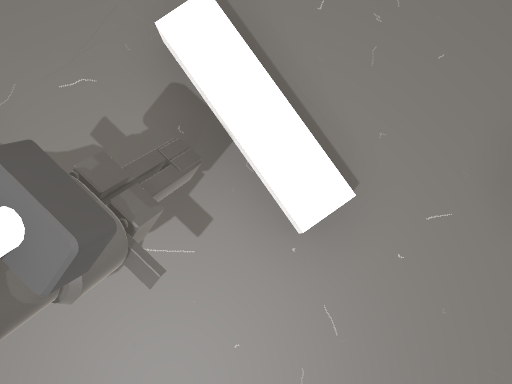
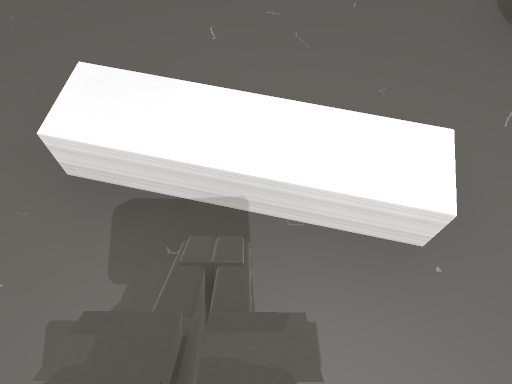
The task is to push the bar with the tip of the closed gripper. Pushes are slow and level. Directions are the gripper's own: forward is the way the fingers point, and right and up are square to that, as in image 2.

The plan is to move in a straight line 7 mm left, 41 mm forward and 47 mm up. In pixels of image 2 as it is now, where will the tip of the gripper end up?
[206, 123]

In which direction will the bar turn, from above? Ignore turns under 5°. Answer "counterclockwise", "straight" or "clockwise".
clockwise

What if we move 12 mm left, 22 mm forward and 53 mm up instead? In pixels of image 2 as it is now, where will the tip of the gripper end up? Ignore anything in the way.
[188, 109]

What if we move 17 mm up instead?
[216, 220]
